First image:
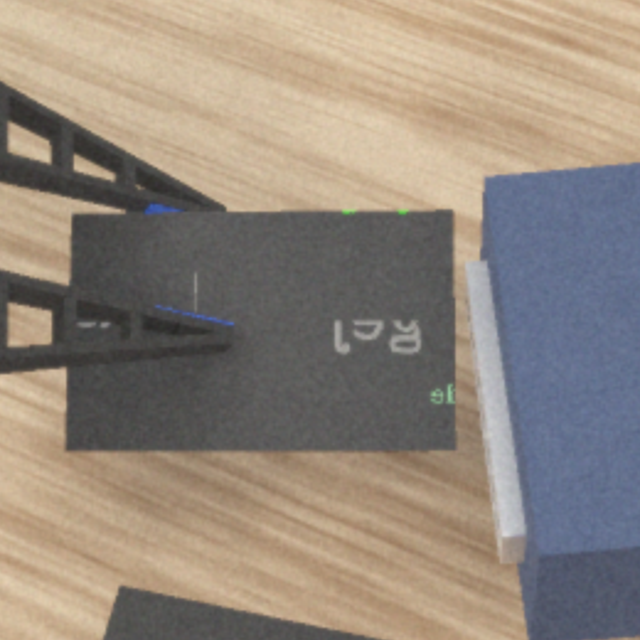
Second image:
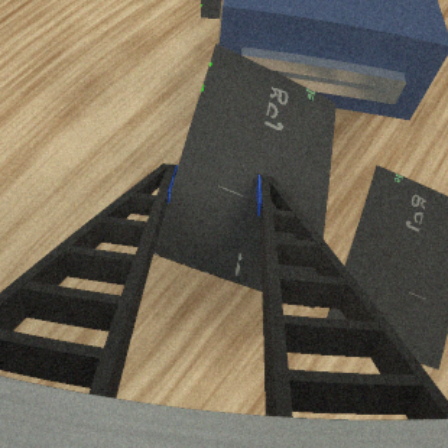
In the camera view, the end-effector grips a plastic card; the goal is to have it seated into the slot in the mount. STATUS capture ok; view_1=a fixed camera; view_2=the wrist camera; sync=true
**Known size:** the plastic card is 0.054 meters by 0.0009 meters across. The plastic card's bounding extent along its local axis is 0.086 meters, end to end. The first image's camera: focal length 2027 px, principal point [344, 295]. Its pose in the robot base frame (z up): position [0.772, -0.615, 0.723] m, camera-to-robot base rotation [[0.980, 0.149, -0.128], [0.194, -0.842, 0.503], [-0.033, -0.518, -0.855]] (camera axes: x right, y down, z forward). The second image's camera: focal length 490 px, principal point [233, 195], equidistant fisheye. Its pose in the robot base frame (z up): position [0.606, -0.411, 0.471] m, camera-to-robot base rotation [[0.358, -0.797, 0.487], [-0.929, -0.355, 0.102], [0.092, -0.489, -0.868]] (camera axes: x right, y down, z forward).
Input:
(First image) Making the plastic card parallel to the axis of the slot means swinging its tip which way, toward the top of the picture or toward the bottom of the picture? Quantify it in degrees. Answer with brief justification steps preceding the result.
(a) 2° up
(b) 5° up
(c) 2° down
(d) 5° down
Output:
Tip at [455, 329]
50 mm back along its center line: [229, 330]
If it were straight, that would be at [229, 349]
The difference has a component of 19.5 px toward the top of the picture
At about 4.52 px/mm, that's 19.5 / 4.52 = 4.3 mm
Its rear end leans asin(4.3 / 50) = 5° that way, so its tip points toward the bottom of the picture
Answer: b
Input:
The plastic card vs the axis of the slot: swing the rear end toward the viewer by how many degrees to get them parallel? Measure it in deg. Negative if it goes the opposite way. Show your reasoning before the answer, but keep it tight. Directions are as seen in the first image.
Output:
If it were straight, the plastic card would be seen about 86° from end-on
It's seen about 89° from end-on
Its rear end leans 89 - 86 = 3° away from the viewer, so its tip points toward the viewer
Answer: 3
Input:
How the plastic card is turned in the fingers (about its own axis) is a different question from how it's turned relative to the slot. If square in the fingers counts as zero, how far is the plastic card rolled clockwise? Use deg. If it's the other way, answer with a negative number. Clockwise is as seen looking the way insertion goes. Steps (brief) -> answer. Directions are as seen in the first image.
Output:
Across its tip, its midline runs from [453, 216] to [456, 444]
Square in the fingers, that would run from [453, 231] to [456, 432]
So it's rolled about 20° clockwise
Answer: 20
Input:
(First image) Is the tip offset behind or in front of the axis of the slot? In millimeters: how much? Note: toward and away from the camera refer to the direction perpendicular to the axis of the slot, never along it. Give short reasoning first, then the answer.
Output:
The first image: tip at [455, 329], slot at [482, 408]
The second image: tip at [278, 74], slot at [322, 80]
Let g be the gap along the axis, d the offset away from the first image's camera, and s the offset downward in the first image
s ≈ -18.0 mm
In the first image it looks 4.3 mm out along the axis: 1.0 g + 0.08 d = 4.3
In the second image it looks -16.9 mm across the axis (right is positive): -0.69 d + 0.72 s = -16.9
Solving: g = 3.8 mm, d = 5.7 mm
Answer: 5.7 mm behind
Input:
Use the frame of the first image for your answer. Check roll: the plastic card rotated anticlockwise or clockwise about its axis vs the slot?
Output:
clockwise
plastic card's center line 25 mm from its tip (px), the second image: [269, 123]
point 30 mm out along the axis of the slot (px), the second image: [324, 139]
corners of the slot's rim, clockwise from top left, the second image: [254, 67], [388, 88], [386, 93], [253, 72]
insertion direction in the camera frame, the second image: [0.09, -0.86, 0.50]
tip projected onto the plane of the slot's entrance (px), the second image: [278, 67]
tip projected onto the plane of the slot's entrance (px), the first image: [472, 327]
